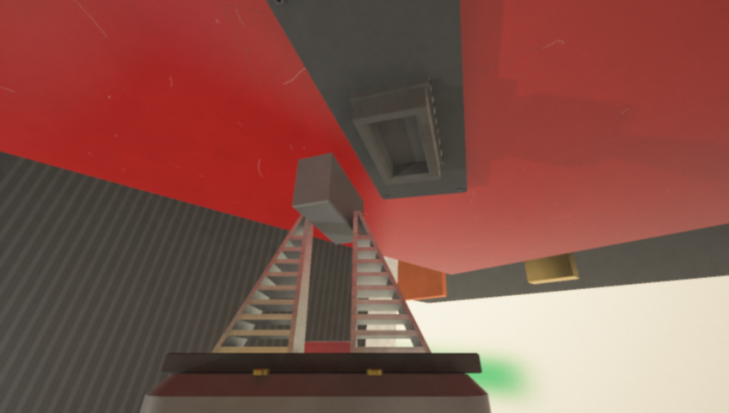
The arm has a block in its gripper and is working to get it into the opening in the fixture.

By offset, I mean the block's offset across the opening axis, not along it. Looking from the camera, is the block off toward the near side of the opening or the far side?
Near side
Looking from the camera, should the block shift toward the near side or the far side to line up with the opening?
Far side
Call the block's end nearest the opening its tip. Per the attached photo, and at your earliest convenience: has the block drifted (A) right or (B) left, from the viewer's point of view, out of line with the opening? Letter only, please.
B
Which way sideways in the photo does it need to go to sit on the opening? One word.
right
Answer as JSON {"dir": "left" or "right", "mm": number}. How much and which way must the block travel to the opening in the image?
{"dir": "right", "mm": 33.0}
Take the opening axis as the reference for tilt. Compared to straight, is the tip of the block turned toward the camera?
No
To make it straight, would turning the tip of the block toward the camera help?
Yes
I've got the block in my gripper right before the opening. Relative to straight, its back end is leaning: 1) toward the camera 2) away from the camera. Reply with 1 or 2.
1
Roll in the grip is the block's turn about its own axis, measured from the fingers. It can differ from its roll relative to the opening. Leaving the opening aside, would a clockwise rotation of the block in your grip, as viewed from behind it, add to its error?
No
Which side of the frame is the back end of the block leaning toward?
Right
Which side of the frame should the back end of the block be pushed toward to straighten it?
Left
